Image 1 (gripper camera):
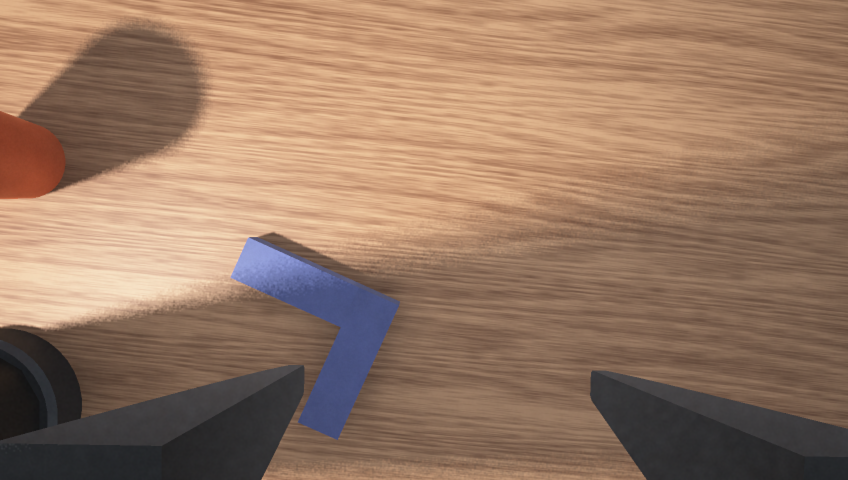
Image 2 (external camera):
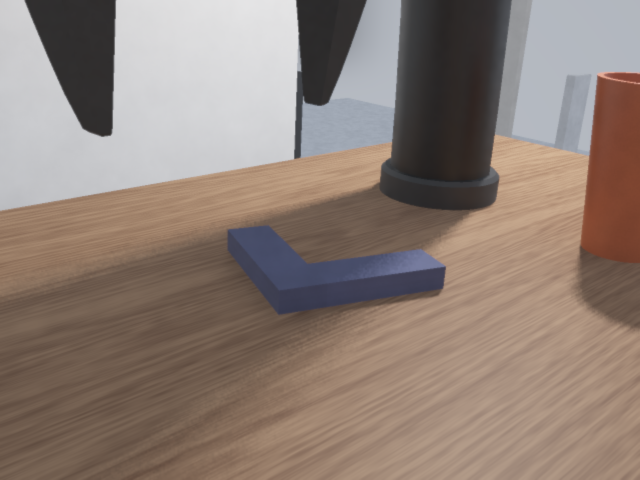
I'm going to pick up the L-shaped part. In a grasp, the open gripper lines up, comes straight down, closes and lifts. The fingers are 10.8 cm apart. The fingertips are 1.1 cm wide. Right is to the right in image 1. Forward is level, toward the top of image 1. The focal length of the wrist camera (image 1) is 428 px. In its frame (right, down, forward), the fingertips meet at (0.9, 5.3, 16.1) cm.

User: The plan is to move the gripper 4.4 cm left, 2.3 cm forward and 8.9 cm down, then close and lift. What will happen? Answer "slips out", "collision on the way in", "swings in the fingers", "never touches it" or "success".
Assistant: collision on the way in
